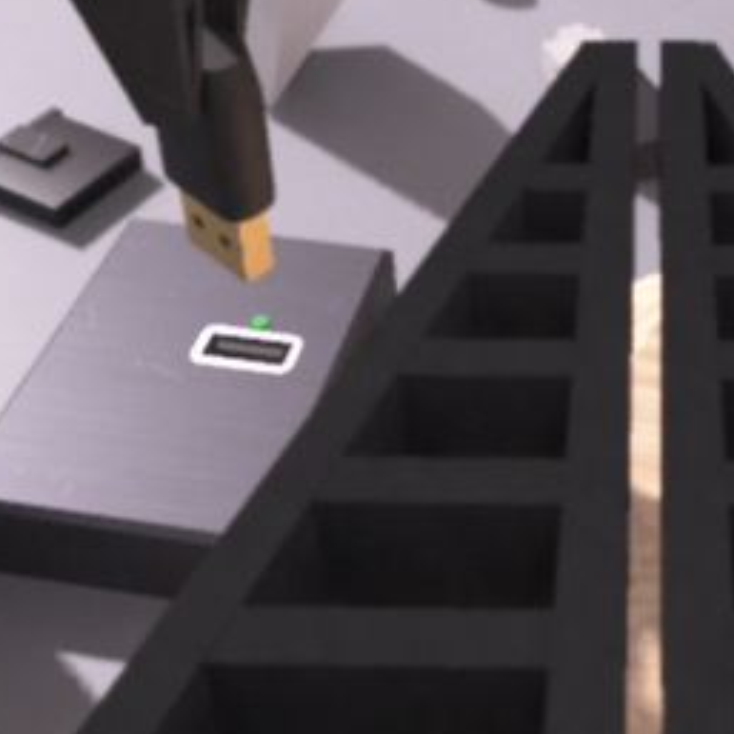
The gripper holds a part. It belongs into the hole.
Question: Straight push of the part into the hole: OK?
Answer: Not yet. Tilt the part's top 4.9 deg farther from the camera, pivoting on its lower end. Turn it 29.9 deg counterclockwise, as seen from its top. Shift the part 0.0060 m farther from the camera. Then slide it straight in.
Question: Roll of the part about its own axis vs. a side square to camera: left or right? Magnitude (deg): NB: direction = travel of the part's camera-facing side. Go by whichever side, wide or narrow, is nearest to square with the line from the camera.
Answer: right, 33.3 deg
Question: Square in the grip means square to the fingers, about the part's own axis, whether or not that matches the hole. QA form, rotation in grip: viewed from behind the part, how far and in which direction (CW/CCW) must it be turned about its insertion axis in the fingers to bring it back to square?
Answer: 29.9° CCW
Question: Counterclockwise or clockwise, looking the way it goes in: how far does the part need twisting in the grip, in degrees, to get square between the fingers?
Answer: counterclockwise, 29.9 degrees
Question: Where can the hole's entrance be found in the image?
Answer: (247,349)
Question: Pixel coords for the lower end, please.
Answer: (230,253)
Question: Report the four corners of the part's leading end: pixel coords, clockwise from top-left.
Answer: (187,240), (214,222), (274,266), (247,285)
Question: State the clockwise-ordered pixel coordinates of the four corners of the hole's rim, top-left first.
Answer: (211,331), (295,342), (283,367), (198,356)
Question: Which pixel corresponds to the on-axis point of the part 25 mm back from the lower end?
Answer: (207,107)
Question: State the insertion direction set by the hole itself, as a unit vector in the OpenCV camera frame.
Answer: [-0.02, 0.82, 0.57]
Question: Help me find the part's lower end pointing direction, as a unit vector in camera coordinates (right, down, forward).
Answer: [-0.05, 0.77, 0.64]
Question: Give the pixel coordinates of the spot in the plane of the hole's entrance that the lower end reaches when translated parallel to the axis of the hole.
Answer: (251,378)
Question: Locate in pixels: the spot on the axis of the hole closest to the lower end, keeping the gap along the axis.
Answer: (226,225)
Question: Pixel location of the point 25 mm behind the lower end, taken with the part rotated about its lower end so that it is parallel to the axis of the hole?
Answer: (204,96)
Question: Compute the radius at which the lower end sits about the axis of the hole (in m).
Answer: 0.0060 m
